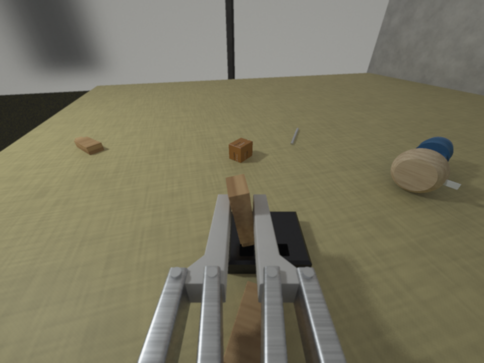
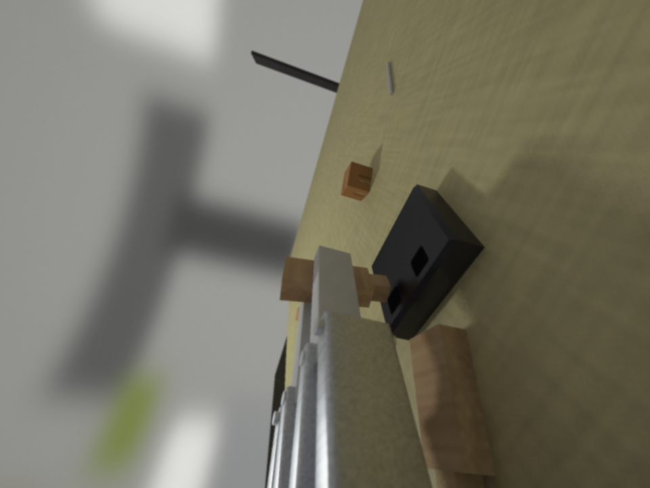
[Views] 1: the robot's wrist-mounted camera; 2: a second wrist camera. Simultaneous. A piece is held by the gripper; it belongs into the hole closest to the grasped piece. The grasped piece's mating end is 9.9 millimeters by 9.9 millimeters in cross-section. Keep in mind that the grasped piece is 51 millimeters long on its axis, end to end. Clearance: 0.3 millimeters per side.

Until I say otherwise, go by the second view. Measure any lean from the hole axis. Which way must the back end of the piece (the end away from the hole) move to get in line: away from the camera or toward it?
Toward it
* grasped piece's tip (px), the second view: (386, 289)
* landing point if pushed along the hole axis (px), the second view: (392, 290)
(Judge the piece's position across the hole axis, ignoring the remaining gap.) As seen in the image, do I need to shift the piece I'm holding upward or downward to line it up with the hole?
downward
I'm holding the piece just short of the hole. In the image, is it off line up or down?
up
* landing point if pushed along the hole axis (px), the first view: (248, 243)
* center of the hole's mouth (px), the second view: (393, 300)
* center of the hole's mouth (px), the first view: (246, 249)
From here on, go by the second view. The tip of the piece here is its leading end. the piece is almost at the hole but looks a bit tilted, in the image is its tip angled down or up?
its tip is angled up.
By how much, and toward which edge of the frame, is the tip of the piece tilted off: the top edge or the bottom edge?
6° toward the top edge
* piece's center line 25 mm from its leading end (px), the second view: (336, 283)
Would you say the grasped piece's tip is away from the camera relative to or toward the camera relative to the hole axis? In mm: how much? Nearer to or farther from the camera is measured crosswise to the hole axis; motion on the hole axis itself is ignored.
3.6 mm away
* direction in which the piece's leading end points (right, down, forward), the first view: [0.15, 0.81, 0.57]
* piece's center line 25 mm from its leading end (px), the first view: (243, 215)
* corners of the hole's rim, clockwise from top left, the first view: (239, 243), (253, 243), (254, 256), (239, 256)
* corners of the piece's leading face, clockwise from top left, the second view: (386, 275), (391, 286), (386, 302), (381, 291)
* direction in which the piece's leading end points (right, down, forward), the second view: [0.99, 0.13, 0.10]
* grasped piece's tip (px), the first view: (248, 240)
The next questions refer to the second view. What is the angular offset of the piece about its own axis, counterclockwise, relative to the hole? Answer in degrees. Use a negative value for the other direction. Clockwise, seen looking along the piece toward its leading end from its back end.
8
